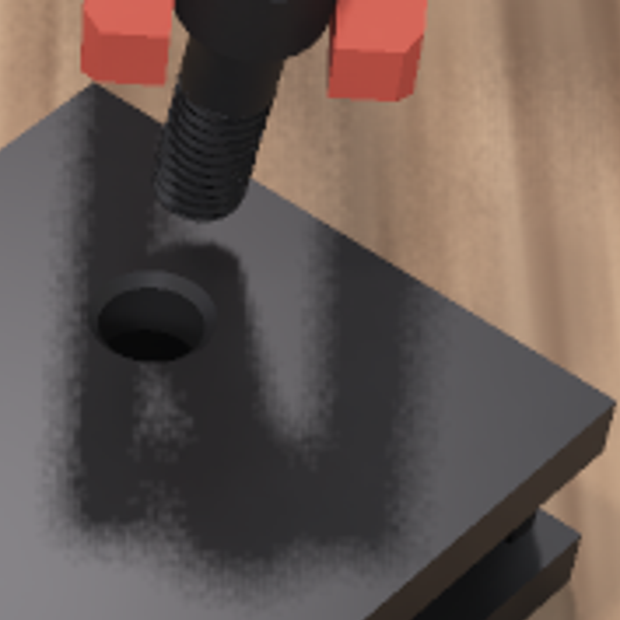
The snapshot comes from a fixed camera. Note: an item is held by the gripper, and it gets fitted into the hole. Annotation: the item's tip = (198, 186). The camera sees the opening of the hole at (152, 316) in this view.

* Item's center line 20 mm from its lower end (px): (245, 19)
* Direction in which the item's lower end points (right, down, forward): [-0.07, 0.44, 0.90]
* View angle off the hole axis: 46 degrees
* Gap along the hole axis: 5 mm

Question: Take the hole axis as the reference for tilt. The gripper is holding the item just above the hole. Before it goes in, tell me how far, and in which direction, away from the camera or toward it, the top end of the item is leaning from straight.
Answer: 9 degrees, toward the camera

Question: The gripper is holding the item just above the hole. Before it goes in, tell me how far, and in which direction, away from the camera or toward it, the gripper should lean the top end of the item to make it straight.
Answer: 9 degrees, away from the camera

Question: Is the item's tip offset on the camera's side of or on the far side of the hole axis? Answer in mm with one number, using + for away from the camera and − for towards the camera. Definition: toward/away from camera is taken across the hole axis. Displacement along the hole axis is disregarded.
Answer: 10

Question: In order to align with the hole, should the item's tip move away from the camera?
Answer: No
